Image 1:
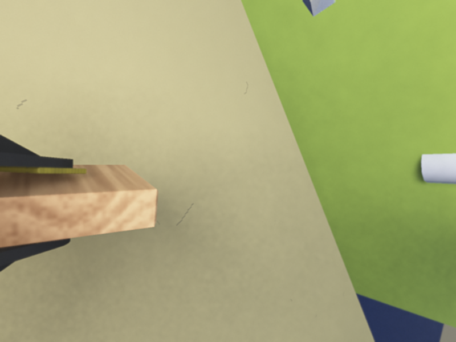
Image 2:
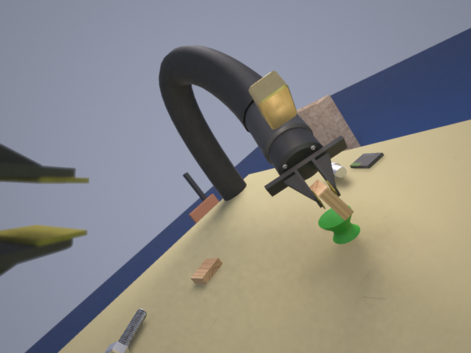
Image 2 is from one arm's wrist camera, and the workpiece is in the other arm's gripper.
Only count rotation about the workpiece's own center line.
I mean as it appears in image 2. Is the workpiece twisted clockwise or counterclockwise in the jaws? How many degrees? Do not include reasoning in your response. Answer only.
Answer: 12 degrees counterclockwise
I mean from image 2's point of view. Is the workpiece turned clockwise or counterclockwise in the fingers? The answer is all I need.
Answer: counterclockwise
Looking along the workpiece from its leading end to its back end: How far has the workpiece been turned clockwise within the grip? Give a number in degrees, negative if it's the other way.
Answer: -12
